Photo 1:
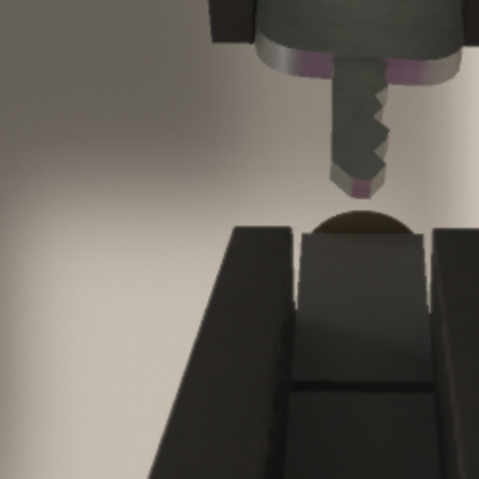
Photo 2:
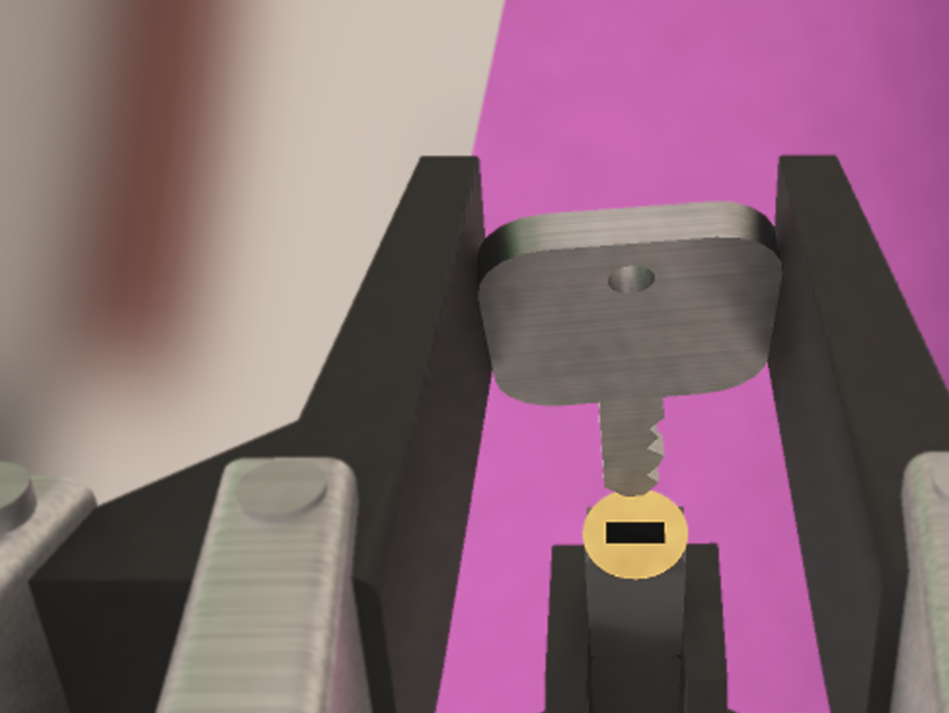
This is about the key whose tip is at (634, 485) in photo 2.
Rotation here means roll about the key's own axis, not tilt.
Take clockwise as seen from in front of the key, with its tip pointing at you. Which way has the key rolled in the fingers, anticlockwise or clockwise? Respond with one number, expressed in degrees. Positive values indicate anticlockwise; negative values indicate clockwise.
-5
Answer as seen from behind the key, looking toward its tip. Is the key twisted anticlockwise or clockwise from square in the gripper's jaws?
Anticlockwise
